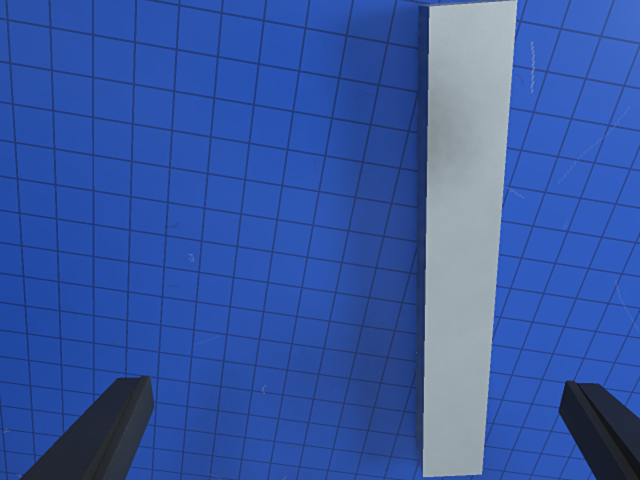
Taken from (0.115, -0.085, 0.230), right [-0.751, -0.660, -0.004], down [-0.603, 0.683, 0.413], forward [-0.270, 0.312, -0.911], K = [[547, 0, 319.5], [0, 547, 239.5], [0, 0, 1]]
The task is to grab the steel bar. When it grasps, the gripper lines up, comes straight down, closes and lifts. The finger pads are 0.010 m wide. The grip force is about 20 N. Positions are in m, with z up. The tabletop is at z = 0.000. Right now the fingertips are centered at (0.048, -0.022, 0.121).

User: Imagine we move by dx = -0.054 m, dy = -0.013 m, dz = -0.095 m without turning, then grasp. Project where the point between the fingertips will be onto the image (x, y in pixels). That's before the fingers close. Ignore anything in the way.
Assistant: (457, 292)

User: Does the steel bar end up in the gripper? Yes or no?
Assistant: No

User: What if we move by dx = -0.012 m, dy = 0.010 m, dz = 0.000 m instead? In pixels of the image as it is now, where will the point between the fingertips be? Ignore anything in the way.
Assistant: (363, 440)

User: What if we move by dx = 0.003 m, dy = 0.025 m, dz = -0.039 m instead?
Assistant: (292, 353)

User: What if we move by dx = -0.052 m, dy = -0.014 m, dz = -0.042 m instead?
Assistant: (491, 367)

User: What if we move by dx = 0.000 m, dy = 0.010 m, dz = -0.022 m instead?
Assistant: (328, 364)

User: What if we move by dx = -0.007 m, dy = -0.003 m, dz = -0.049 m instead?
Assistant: (370, 301)

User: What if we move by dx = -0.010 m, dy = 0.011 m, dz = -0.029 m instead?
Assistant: (351, 367)
